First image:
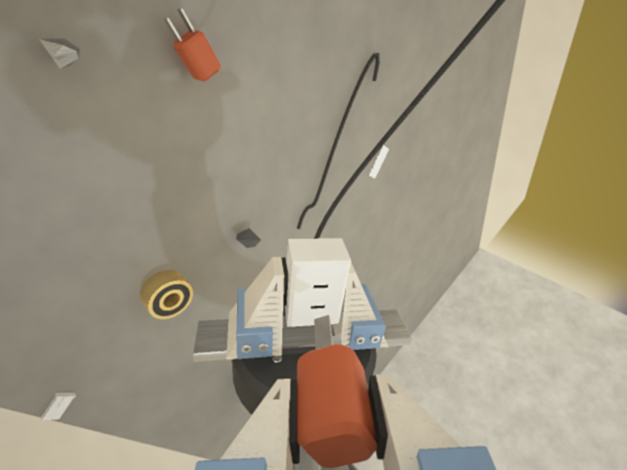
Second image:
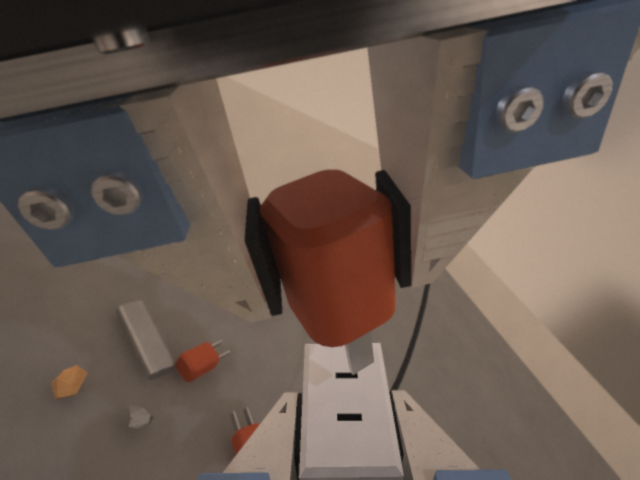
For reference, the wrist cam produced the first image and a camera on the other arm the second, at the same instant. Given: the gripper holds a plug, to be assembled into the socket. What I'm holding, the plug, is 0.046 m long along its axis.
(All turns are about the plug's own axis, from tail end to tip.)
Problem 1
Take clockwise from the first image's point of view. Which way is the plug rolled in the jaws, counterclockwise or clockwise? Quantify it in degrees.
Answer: 21 degrees counterclockwise

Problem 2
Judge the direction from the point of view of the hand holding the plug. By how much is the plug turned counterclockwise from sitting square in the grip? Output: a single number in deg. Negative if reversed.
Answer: 21

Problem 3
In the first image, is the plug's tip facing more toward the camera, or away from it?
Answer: Away
